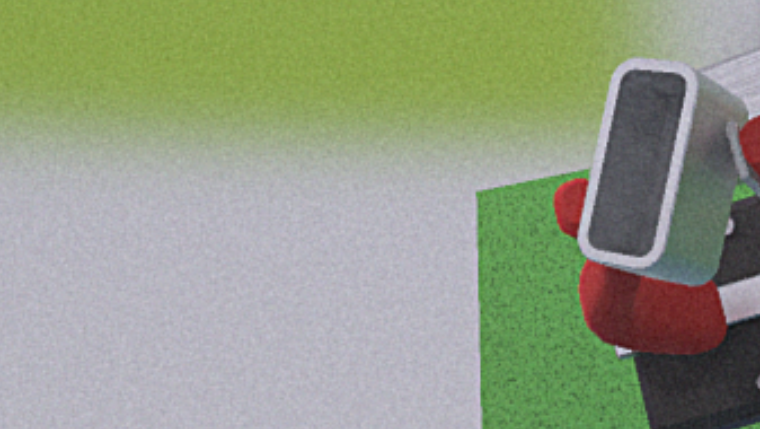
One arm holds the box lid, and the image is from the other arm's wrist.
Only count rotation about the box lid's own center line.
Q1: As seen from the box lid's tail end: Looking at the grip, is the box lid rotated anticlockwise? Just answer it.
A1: yes

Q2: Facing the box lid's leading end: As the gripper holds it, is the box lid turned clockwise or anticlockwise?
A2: clockwise
